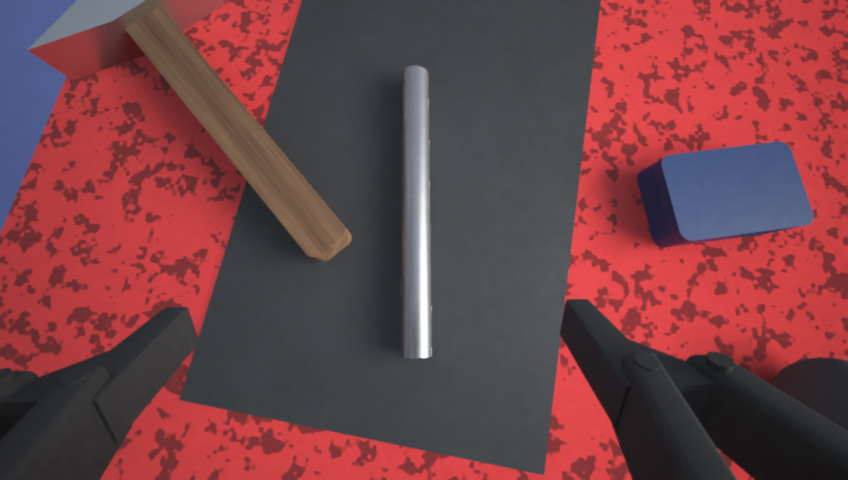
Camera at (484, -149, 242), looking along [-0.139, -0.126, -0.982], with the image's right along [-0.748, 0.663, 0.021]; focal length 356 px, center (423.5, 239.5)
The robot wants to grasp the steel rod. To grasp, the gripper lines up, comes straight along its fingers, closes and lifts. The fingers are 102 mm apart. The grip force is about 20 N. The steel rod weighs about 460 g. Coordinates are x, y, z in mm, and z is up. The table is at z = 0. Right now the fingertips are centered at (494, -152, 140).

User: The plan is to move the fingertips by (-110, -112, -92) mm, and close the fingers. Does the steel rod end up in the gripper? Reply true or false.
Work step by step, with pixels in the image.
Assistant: Open fingertips: (330, 54) and (496, 53)
Their height above the table: 48 mm
Way in: clear.
Between the pads: nothing. They close 31 mm short of it.
Answer: false
